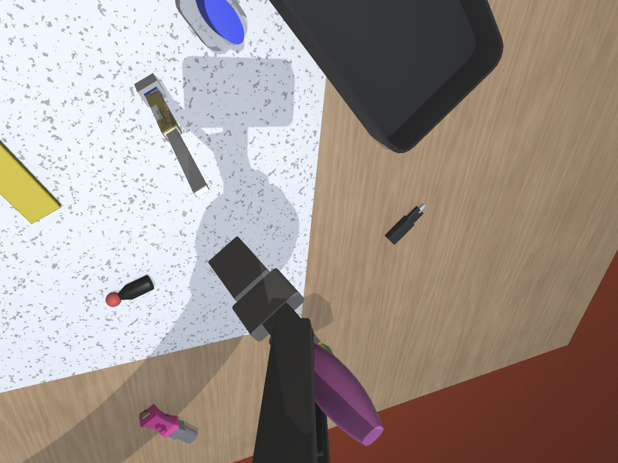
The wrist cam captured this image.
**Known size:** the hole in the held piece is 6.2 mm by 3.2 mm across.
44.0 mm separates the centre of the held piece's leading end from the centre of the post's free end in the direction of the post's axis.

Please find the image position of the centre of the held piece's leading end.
(229, 256)

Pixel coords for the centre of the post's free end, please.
(201, 191)

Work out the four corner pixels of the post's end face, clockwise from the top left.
(193, 193), (206, 184), (210, 190), (197, 198)

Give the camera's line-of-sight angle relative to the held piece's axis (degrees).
42°

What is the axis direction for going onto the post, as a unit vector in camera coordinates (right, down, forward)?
[-0.40, -0.50, 0.77]

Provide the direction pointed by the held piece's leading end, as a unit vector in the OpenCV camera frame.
[-0.54, -0.49, 0.69]

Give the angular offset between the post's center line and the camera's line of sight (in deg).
28°

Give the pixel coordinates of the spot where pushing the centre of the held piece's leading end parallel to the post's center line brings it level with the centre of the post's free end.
(199, 193)

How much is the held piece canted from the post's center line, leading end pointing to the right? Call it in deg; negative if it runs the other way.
-8

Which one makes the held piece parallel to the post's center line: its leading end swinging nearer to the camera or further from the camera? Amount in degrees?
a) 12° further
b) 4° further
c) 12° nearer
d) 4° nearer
b

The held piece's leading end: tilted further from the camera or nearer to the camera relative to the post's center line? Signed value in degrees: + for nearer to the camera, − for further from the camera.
+4

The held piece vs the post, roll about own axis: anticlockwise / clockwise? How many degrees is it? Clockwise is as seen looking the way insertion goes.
anticlockwise, 6°

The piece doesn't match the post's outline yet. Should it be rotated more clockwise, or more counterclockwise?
It should be rotated more clockwise.

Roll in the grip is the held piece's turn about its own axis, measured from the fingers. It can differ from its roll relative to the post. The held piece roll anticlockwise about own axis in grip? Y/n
yes
